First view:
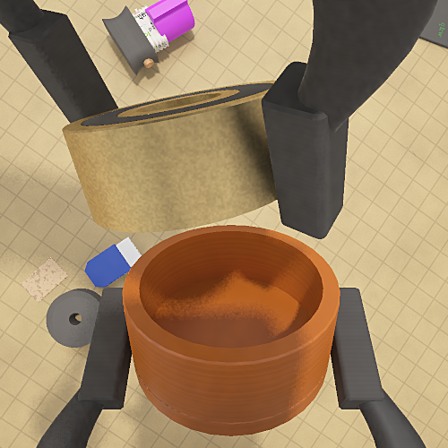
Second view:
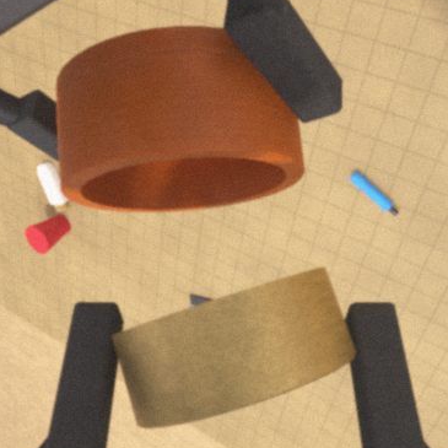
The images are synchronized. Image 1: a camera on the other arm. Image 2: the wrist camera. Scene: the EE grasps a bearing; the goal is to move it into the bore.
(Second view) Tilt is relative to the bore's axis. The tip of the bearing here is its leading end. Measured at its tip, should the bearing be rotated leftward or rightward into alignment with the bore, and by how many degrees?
Rightward, 12.4°
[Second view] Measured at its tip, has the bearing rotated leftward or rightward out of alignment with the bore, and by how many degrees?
Leftward, 12.4°
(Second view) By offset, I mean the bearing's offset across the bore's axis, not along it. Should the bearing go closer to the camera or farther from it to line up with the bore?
Farther
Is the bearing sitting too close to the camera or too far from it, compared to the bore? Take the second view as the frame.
Too close
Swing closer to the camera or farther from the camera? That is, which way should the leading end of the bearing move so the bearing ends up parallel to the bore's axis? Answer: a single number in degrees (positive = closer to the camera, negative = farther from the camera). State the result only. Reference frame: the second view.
0.5
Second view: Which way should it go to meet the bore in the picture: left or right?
Left
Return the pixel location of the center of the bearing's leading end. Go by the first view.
(197, 186)
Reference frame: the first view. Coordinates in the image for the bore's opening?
(231, 277)
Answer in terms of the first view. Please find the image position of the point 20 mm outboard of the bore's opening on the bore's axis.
(231, 207)
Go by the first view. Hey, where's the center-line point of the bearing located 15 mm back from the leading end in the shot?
(181, 115)
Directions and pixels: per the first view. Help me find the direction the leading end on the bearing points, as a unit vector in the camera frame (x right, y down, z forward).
[0.18, 0.90, 0.39]
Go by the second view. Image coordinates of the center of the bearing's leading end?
(219, 301)
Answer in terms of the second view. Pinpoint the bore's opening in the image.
(184, 187)
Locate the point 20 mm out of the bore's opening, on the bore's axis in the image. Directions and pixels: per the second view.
(192, 278)
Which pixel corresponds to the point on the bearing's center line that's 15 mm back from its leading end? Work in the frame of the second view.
(242, 374)
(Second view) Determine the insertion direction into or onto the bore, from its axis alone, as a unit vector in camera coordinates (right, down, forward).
[-0.09, -0.98, 0.17]
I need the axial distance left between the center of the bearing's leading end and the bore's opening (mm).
26 mm
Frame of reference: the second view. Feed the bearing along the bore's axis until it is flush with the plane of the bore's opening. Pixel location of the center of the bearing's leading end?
(208, 180)
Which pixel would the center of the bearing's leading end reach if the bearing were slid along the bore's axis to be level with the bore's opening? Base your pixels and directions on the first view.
(202, 280)
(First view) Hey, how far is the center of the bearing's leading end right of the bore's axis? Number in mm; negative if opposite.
-7
